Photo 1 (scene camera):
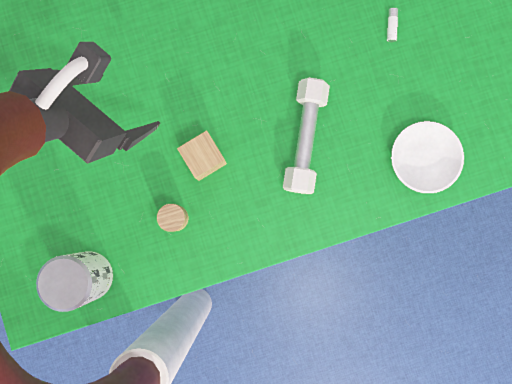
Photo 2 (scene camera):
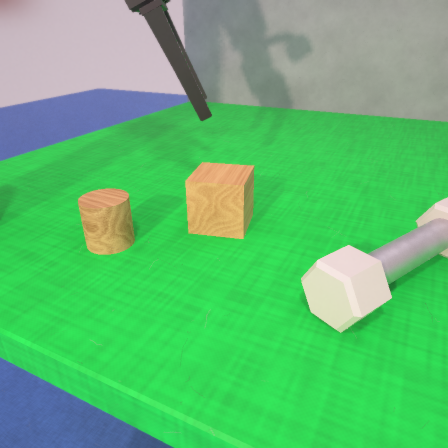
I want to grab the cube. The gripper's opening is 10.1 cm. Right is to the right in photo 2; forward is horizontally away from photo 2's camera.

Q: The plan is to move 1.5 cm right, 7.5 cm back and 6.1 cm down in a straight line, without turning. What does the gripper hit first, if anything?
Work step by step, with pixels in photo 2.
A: Path of the gripper's tip: [204, 108] to [218, 184]
Height above the table: 8.3 cm to 2.2 cm
After 5.1 cm, a finger hits the cube at [209, 163].
Answer: The cube
